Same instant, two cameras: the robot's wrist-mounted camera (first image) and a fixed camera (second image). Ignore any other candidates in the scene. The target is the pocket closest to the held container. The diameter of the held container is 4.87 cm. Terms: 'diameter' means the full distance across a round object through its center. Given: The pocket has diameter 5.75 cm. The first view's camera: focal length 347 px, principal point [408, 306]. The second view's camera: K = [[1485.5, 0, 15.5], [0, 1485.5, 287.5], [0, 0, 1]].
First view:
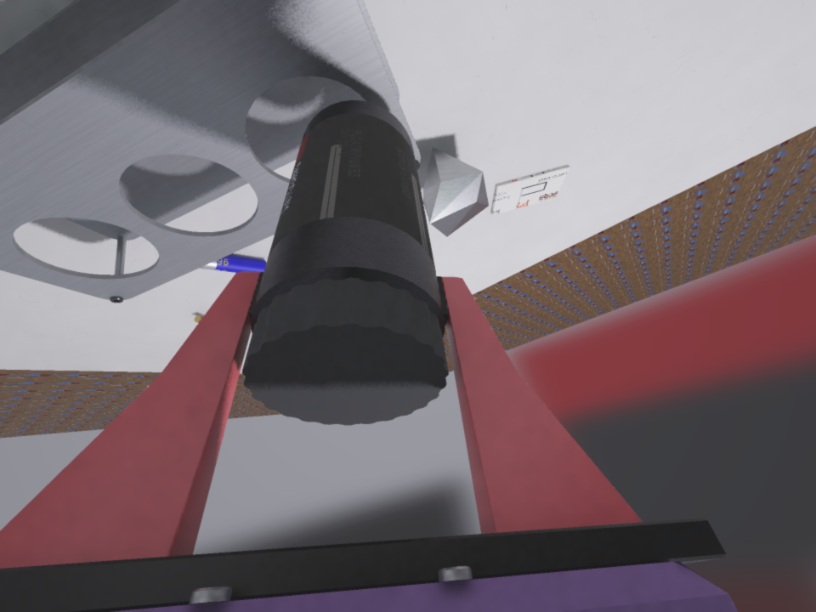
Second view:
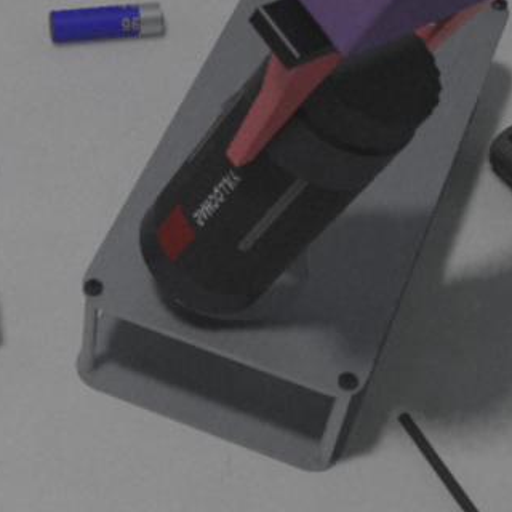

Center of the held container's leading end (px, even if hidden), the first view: [358, 159]
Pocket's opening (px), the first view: [315, 140]
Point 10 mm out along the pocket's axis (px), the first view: [318, 157]
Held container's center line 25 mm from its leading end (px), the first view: [357, 189]
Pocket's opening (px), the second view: [229, 256]
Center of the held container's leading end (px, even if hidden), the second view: [200, 255]
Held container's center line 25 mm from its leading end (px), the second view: [234, 216]
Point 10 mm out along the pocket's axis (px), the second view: [233, 238]
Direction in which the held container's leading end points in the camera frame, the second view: [-0.34, 0.49, 0.80]
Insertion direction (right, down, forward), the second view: [-0.01, 0.62, 0.78]
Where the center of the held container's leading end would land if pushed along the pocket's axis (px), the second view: [196, 280]
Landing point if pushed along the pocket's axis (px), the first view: [353, 136]
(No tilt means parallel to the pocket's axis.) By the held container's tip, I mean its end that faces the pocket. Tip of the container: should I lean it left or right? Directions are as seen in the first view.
Left.
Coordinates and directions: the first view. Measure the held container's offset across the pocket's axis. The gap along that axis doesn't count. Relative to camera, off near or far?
Far
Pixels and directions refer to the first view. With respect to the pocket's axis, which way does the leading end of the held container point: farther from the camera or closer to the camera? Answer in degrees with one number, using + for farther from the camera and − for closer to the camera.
18.5
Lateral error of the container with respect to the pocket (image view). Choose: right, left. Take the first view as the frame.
Right
